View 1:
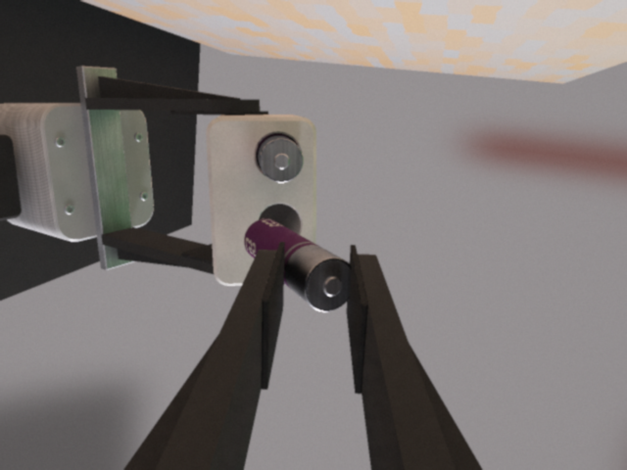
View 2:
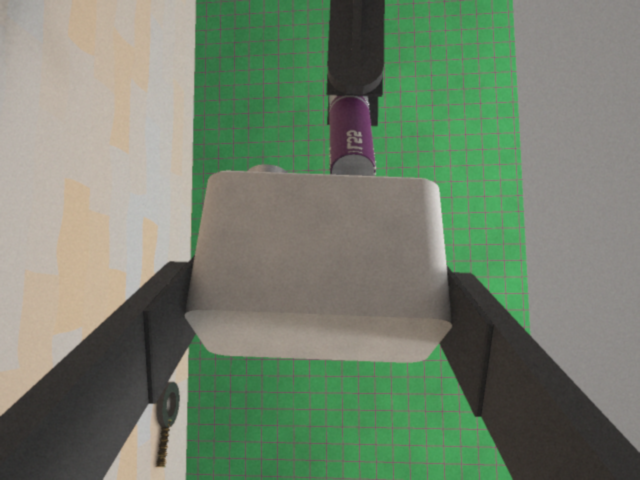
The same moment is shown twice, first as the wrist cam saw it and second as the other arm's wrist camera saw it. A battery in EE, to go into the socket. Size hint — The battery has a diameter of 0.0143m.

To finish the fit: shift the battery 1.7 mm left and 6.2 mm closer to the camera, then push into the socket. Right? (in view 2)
No. That move goes the wrong way. Swing the battery's back end 2° right and 17° closer to the camera, pivoting on its leading end. Shift the battery 1.7 mm left and 6.2 mm farther from the camera. Then push it straight in.
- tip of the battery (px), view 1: (263, 239)
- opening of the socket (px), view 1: (279, 225)
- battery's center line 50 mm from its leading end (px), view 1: (331, 285)
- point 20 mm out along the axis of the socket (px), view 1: (283, 239)
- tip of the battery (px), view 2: (352, 172)
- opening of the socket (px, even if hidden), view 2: (347, 220)
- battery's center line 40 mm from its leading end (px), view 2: (348, 106)
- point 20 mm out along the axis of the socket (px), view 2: (347, 167)
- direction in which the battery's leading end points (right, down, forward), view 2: [-0.01, 0.70, -0.71]
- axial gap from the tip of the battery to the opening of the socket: 13.6 mm
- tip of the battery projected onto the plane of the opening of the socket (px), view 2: (352, 209)
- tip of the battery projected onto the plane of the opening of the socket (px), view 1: (262, 229)
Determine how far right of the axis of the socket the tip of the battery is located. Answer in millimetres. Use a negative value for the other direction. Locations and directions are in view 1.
-6.3
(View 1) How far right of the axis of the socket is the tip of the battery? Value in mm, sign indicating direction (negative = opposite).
-6.3
